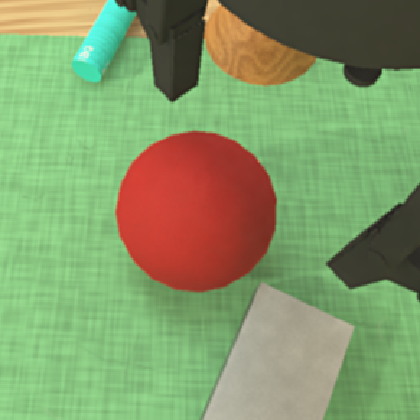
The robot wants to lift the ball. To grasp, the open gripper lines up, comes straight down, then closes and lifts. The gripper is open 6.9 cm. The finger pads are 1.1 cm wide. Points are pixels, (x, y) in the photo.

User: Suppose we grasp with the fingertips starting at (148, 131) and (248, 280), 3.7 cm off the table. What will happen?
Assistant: It's held firmly, and lifts cleanly.
